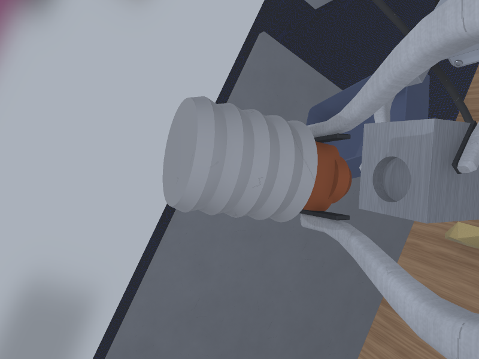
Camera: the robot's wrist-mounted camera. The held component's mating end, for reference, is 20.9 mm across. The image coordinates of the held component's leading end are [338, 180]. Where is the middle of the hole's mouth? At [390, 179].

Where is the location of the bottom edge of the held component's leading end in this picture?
[336, 198]
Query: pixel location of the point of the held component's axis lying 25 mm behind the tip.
[291, 172]
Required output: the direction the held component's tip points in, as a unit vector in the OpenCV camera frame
[0.89, 0.14, 0.44]
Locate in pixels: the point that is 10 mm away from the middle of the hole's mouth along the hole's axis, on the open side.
[374, 179]
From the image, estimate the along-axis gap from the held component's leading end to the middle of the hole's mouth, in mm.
29.6
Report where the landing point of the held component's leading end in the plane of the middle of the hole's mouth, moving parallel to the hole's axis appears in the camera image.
[387, 180]
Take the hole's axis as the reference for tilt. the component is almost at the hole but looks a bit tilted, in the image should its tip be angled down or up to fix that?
its tip should be angled up.
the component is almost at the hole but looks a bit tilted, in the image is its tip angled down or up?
its tip is angled down.
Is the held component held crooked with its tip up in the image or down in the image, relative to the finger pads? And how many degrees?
8° down
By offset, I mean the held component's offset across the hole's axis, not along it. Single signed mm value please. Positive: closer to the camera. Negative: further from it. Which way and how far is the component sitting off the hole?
-1.7
